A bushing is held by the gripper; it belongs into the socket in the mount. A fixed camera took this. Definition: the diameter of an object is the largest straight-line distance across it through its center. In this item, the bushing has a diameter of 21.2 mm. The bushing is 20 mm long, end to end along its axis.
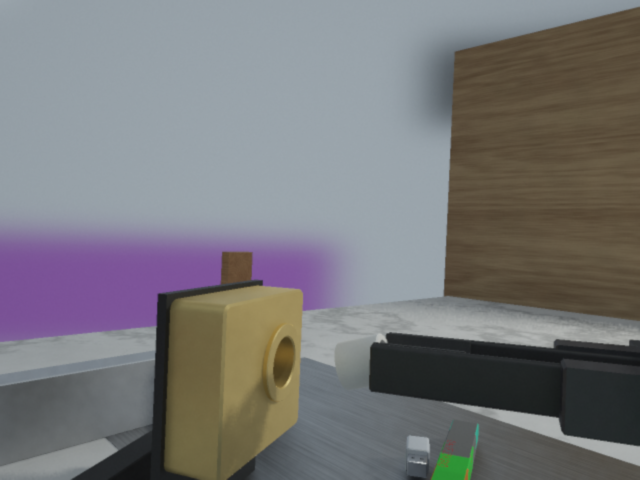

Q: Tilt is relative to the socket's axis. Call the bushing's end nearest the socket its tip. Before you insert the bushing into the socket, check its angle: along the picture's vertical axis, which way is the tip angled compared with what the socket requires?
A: Down
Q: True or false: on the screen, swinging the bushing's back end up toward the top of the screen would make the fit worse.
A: True
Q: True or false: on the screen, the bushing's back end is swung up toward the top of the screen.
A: True
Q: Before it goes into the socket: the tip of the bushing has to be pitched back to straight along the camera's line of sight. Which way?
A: Toward the lens
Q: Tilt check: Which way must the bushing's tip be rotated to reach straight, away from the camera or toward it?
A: The tip must be rotated 5° toward the camera.
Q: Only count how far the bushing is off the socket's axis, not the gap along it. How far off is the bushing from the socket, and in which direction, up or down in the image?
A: 2.0 mm up
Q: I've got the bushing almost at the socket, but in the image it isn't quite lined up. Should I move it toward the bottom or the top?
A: bottom
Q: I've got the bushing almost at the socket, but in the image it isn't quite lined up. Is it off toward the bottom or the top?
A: top
